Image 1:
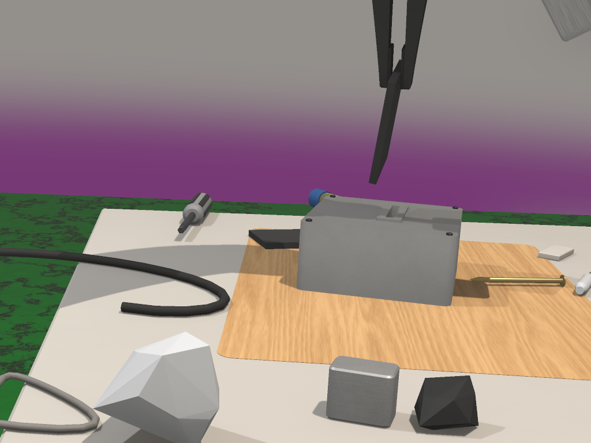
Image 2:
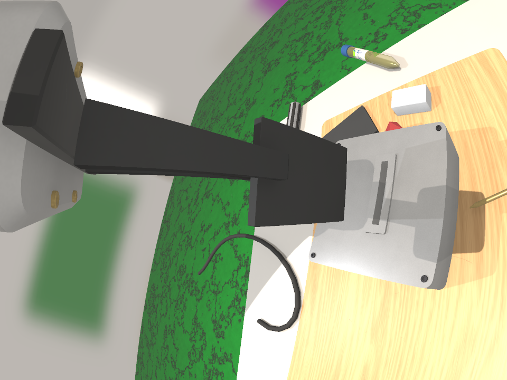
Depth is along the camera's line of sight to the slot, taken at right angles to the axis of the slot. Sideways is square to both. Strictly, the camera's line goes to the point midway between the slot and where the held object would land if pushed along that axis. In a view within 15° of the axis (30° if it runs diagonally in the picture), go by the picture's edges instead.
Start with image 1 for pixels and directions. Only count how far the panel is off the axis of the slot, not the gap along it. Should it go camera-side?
No.
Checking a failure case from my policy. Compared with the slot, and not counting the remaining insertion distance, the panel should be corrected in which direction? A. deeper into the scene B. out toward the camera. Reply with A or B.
A
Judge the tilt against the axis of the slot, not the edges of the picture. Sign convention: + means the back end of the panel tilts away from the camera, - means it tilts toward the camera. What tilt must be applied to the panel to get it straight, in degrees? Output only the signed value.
+18
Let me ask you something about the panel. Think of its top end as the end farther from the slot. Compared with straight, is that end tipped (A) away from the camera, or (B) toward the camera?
B
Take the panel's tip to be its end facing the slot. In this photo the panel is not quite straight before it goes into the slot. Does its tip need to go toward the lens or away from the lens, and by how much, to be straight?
Toward the lens, 18°
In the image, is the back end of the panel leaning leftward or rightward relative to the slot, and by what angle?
Rightward, 6°
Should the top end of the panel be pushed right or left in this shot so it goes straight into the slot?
Left.
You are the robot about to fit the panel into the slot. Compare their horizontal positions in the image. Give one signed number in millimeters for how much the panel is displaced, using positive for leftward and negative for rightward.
+12.9 mm
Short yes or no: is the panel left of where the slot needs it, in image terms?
Yes
